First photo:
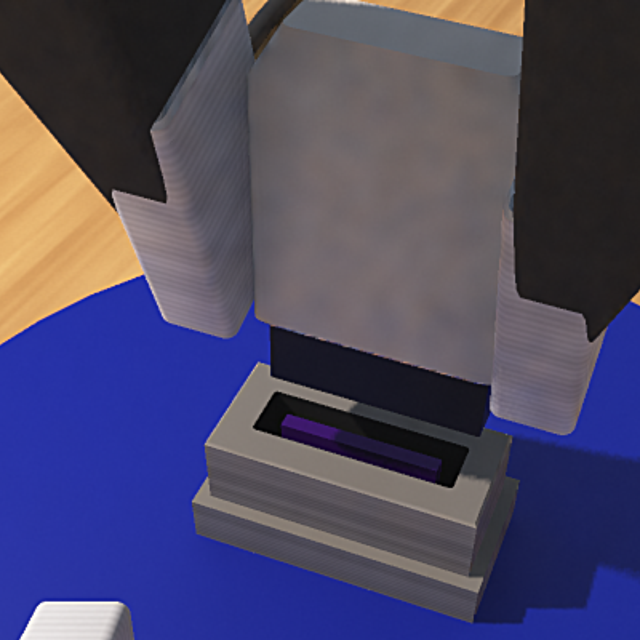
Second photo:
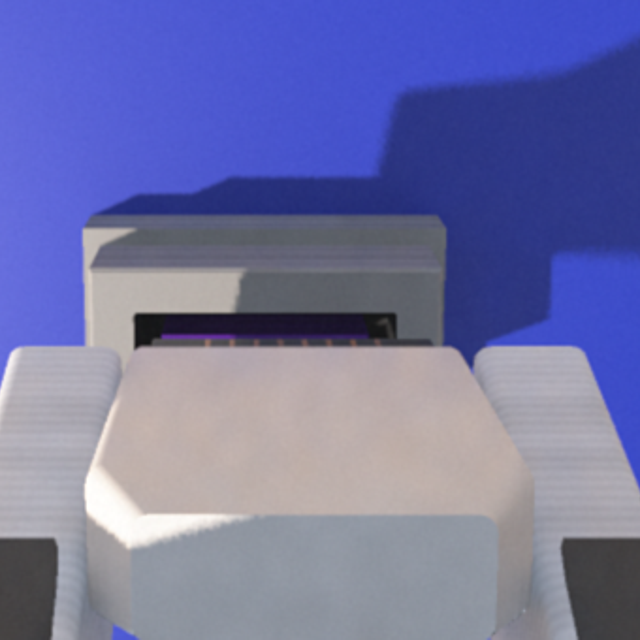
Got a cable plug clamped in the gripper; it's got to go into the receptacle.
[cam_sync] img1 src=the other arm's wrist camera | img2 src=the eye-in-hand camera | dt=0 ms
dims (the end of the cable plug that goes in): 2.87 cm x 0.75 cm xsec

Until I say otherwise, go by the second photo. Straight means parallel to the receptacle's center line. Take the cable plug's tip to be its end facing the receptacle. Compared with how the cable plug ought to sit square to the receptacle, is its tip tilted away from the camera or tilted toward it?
Away from the camera

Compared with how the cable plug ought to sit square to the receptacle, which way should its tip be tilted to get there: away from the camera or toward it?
Toward it

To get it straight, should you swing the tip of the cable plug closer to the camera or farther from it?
closer

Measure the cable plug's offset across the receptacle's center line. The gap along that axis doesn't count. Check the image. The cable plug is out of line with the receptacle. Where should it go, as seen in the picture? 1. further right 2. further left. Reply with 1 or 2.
2
